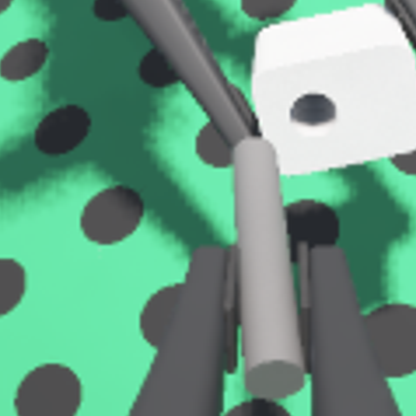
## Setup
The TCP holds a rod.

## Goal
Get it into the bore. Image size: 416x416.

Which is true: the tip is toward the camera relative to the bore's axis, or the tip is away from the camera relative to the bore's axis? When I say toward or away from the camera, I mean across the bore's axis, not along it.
away

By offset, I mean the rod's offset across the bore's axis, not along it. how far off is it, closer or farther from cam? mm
farther, 7 mm

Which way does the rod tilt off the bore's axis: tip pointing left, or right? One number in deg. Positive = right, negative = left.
-5

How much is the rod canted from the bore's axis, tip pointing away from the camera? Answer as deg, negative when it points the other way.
-9

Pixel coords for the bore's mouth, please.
(313, 115)

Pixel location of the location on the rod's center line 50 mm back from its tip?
(269, 324)

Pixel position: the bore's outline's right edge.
(337, 115)

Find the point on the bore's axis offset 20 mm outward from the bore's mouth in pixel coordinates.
(317, 154)

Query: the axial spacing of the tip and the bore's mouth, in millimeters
7 mm

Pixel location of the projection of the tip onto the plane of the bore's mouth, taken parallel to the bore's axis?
(255, 142)

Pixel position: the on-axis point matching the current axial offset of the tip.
(314, 127)
